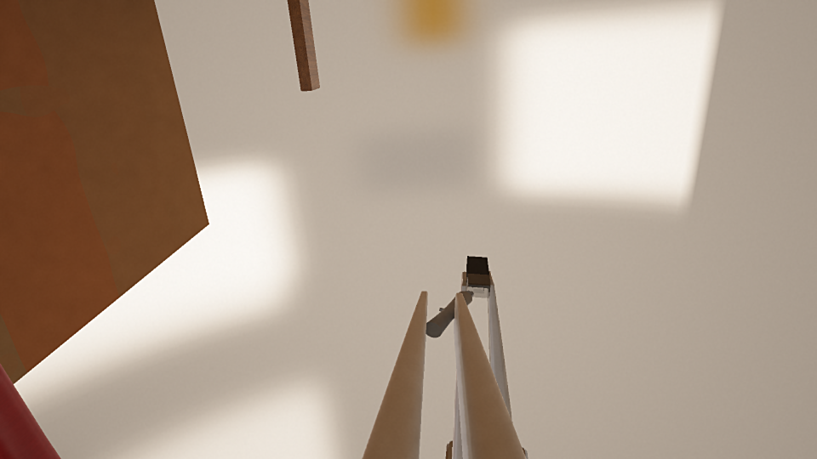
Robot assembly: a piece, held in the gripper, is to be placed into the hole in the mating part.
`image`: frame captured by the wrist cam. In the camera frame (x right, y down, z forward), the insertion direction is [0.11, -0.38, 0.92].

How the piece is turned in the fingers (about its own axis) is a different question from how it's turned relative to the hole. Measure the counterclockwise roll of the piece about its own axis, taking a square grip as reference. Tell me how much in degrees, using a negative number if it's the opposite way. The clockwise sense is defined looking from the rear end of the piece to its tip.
-2.1
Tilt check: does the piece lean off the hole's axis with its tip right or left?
Right
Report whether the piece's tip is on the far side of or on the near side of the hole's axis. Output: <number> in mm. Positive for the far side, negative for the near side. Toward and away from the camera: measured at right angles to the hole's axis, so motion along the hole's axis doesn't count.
0
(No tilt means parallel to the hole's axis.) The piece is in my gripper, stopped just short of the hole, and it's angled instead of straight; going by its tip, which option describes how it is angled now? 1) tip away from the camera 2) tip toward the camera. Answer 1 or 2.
1
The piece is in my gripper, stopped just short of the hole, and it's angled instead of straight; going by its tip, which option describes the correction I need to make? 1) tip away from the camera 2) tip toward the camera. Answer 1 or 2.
2
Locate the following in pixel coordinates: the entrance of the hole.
(478, 291)
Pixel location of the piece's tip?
(470, 291)
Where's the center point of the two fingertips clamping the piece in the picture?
(440, 310)
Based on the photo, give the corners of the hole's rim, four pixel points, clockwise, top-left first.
(473, 288), (484, 289), (484, 293), (473, 292)
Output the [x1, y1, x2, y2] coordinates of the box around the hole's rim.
[473, 288, 484, 293]
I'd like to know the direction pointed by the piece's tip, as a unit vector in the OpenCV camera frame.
[0.43, -0.19, 0.88]
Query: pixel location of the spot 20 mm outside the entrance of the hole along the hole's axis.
(480, 321)
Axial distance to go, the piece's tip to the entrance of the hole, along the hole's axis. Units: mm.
1 mm
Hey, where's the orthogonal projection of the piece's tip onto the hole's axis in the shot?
(478, 292)
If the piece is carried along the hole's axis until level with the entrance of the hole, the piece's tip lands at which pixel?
(470, 290)
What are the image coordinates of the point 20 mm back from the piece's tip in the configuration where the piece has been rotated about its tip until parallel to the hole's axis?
(471, 321)
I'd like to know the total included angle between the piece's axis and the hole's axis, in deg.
21.7 deg
